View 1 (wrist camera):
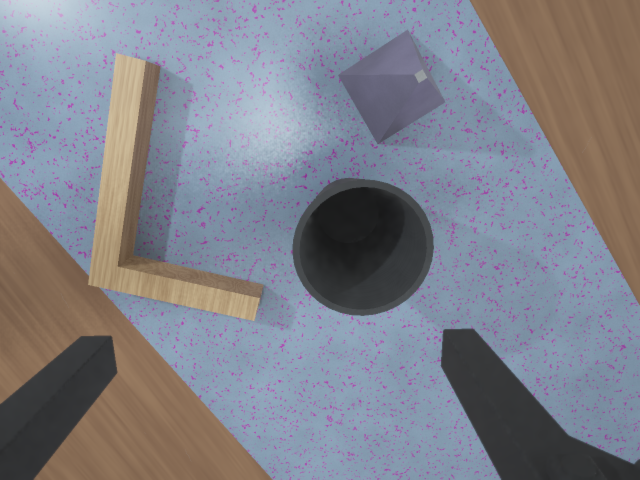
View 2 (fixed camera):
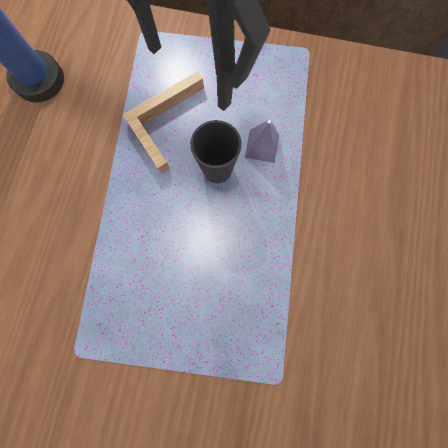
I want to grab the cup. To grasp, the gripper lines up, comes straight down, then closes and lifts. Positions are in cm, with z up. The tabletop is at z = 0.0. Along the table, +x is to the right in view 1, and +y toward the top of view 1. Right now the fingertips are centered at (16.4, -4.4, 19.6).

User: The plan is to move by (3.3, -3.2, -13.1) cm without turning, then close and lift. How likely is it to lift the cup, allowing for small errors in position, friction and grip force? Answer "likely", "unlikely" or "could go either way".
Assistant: unlikely

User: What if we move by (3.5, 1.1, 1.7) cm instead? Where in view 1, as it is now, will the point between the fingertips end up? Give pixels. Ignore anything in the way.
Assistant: (425, 345)

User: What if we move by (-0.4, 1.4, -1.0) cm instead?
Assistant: (265, 289)

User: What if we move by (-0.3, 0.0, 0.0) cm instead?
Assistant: (269, 351)

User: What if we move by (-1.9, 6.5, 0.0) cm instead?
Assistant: (192, 98)

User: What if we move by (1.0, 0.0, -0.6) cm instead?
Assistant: (314, 341)

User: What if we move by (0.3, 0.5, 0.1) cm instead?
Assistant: (290, 336)

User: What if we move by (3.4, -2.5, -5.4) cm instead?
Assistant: (374, 339)
